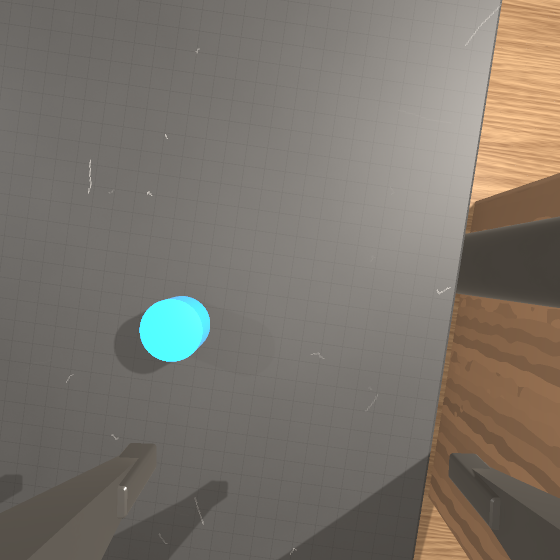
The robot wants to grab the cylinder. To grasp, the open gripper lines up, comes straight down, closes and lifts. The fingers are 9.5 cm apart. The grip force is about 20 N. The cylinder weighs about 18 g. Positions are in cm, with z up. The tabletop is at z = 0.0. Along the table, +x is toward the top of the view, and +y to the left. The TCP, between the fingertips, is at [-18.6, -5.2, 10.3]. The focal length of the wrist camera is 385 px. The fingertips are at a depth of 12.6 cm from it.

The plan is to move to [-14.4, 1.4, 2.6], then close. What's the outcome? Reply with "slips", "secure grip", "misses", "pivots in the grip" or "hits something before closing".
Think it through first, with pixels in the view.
Open fingertips: [73, 305] and [256, 311]
Their height above the table: 2.6 cm
Way in: clear.
Between the pads: nothing. They close 0.3 cm short of it.
Answer: misses
